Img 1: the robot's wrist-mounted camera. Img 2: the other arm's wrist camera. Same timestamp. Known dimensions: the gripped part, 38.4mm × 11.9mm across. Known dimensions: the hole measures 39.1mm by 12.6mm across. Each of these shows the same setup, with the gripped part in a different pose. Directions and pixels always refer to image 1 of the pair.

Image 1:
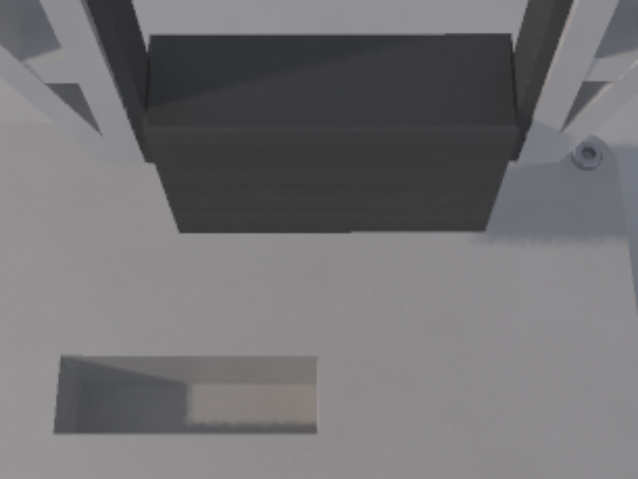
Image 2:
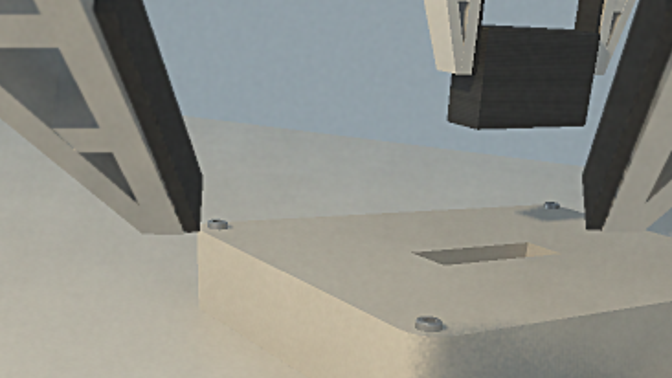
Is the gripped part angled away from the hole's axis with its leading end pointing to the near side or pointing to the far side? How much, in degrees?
2° to the far side

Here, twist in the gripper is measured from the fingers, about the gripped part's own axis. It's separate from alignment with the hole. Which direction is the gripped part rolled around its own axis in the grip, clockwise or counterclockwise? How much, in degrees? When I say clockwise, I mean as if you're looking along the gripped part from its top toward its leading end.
0°

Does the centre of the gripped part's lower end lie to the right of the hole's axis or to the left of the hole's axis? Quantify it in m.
0.023 m right

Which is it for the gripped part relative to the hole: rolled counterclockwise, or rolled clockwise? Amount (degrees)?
0°

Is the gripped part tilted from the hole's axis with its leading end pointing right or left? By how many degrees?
2° right

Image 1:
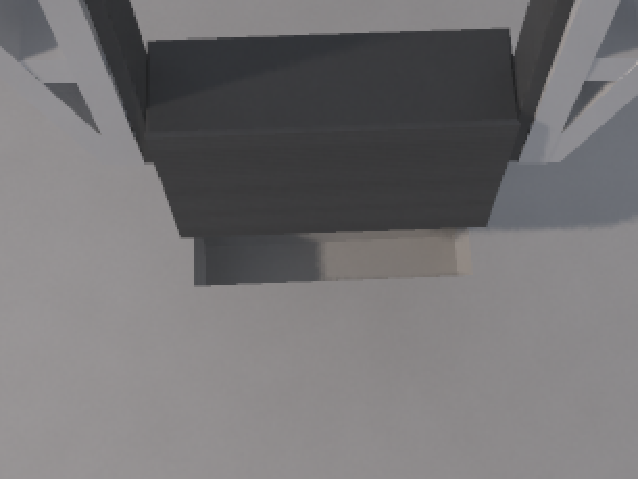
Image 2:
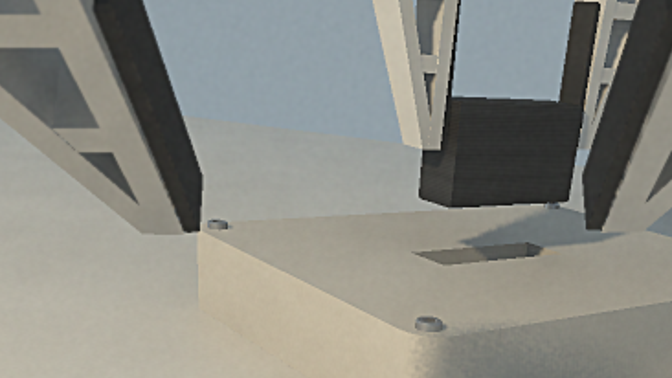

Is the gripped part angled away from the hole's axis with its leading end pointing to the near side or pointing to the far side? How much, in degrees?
0°

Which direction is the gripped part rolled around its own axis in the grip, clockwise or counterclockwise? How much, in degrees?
2° counterclockwise

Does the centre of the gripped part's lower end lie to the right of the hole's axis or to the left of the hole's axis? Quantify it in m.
0.000 m

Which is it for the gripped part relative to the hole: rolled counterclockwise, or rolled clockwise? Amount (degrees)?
0°

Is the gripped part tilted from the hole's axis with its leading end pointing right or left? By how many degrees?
0°

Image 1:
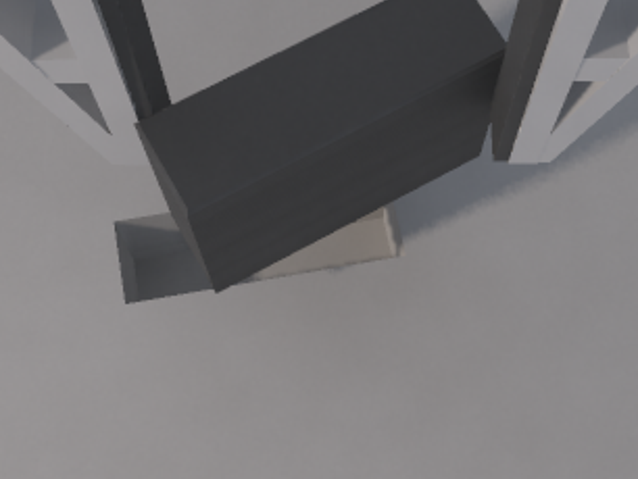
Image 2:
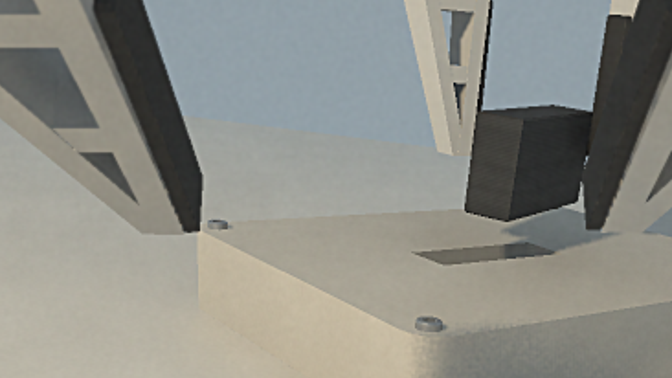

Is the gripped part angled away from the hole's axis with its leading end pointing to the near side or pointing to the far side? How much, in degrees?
2° to the far side

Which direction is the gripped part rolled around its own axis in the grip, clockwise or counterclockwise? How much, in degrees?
29° counterclockwise

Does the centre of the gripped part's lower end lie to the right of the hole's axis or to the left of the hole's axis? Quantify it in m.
0.010 m right

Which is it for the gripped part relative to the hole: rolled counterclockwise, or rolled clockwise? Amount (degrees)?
19° counterclockwise

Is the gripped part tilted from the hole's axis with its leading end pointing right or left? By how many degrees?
0°

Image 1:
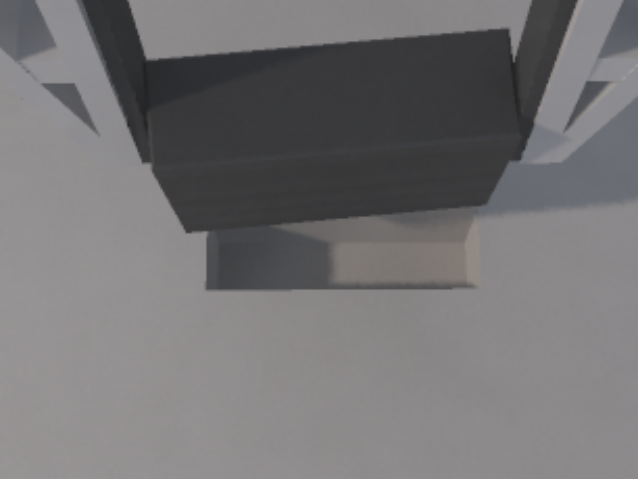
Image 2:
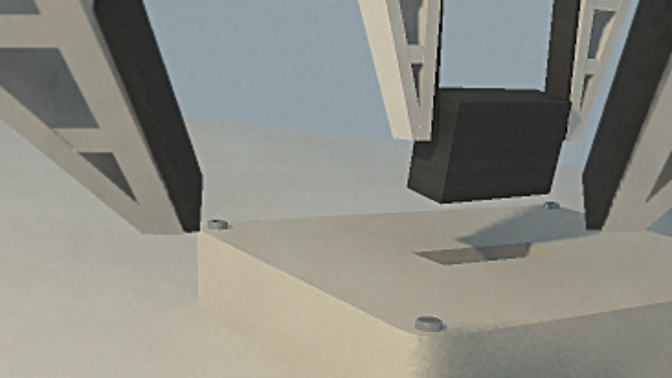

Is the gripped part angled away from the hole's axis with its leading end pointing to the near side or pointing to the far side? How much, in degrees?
7° to the far side

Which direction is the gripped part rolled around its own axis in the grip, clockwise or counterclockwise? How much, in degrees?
5° counterclockwise

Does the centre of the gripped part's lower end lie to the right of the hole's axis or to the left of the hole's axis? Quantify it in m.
0.002 m left

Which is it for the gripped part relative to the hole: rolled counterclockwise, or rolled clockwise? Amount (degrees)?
5° counterclockwise

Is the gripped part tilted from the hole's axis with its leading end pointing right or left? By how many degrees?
0°

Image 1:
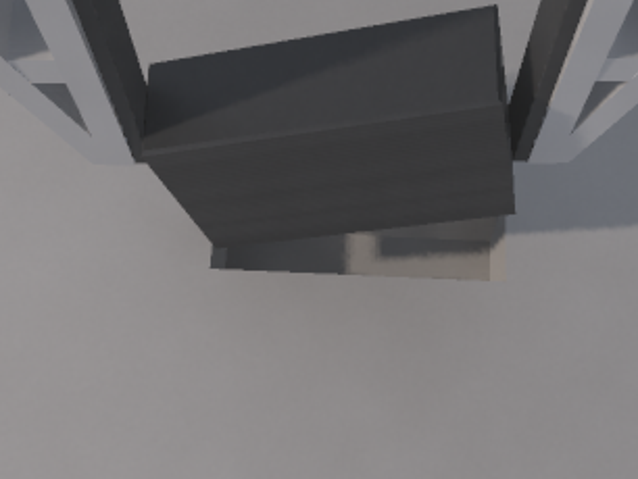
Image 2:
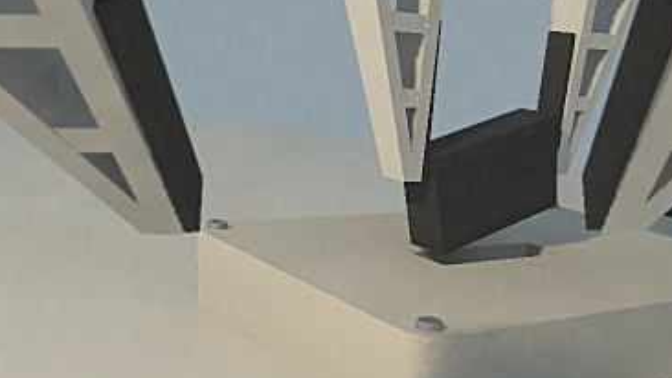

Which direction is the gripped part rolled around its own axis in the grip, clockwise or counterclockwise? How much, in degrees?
1° clockwise

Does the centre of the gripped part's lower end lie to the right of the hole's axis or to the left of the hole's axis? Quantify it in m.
0.000 m

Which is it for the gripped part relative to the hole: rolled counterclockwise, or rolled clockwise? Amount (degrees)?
2° counterclockwise

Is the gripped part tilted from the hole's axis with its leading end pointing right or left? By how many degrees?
14° right

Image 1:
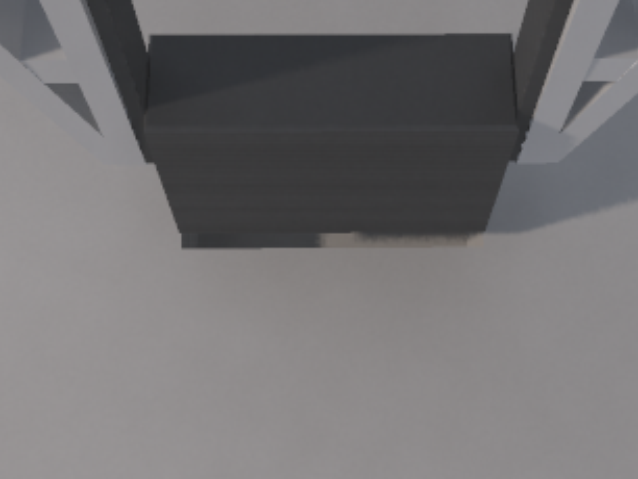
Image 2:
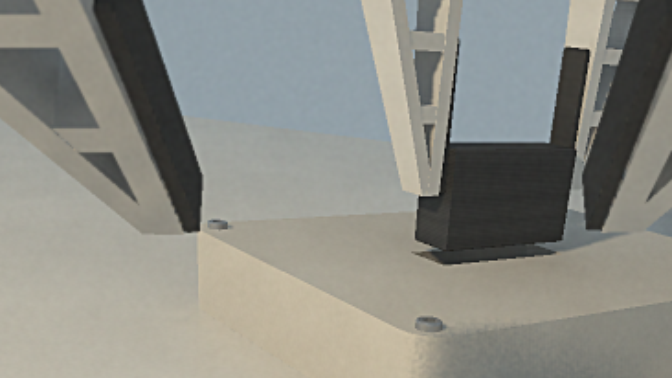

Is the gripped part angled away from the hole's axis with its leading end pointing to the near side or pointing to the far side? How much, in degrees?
0°

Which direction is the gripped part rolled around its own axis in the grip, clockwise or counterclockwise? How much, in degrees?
0°

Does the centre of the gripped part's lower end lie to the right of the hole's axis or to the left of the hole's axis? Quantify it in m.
0.000 m

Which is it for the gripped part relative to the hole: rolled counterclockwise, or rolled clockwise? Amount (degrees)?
0°

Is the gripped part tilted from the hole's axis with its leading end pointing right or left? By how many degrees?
0°
